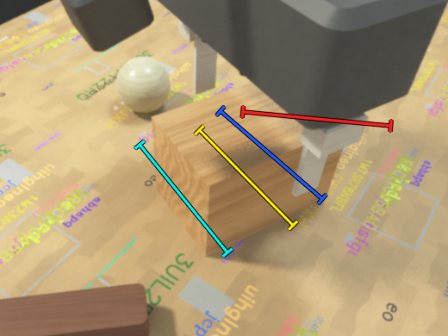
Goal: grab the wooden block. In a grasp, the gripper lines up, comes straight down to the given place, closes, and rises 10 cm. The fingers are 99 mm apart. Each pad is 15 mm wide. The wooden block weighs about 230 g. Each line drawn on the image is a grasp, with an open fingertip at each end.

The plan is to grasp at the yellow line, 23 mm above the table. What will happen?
It's held firmly, and lifts cleanly.
